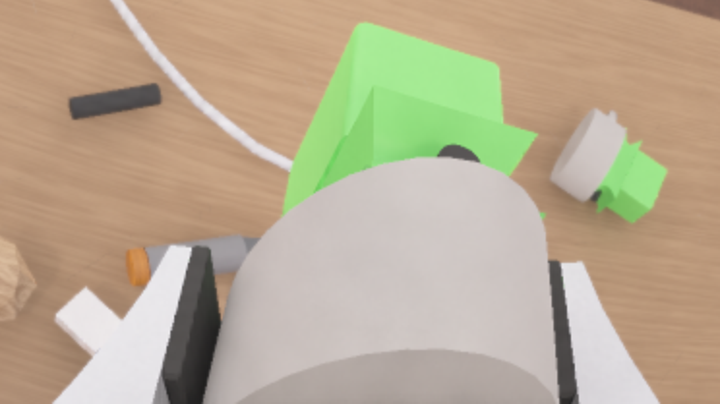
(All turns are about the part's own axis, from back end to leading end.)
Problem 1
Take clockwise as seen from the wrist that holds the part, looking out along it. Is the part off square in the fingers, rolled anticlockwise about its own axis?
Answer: No
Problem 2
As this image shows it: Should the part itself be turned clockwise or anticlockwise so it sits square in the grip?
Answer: Anticlockwise
